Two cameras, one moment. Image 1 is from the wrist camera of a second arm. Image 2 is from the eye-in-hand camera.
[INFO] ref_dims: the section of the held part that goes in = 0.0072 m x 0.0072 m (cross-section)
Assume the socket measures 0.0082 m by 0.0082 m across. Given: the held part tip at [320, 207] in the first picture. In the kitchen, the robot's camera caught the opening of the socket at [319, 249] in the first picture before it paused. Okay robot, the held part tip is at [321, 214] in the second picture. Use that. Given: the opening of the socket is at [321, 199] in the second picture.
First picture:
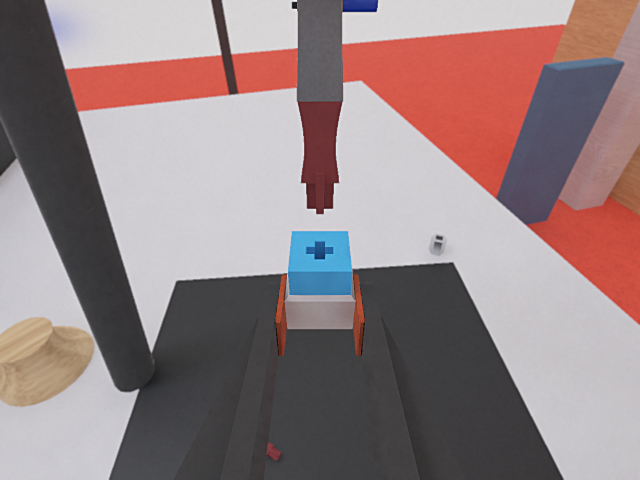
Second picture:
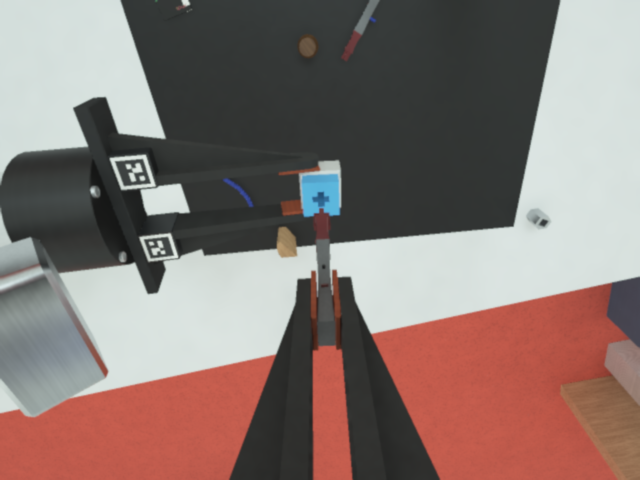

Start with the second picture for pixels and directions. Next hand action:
It's lined up and straight, so slide it straight in.
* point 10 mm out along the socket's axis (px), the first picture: [319, 223]
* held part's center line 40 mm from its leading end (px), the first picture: [320, 40]
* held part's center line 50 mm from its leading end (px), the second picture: [324, 285]
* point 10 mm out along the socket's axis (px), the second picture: [321, 208]
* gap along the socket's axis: 1.56 cm
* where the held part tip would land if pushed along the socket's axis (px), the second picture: [321, 199]
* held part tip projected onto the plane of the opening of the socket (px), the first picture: [320, 249]
